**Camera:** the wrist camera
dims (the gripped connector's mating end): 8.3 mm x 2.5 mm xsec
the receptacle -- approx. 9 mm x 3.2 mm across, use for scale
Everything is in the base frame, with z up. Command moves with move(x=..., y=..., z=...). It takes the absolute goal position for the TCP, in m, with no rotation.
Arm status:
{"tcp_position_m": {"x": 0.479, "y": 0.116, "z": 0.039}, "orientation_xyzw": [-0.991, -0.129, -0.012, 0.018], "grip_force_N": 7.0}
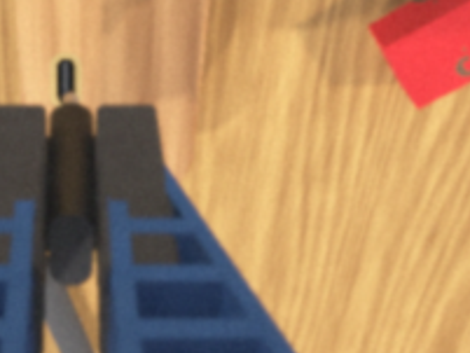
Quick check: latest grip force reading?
7.0 N

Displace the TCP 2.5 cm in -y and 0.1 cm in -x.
move(x=0.478, y=0.091, z=0.039)
